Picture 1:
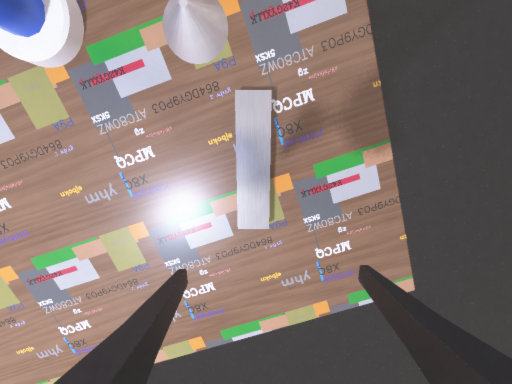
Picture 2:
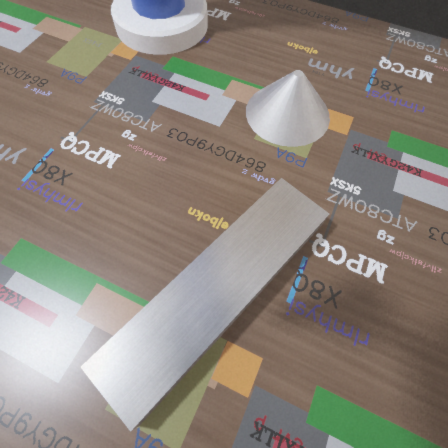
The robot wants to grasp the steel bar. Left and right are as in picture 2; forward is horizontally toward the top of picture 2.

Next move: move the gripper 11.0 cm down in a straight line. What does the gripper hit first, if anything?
Nothing
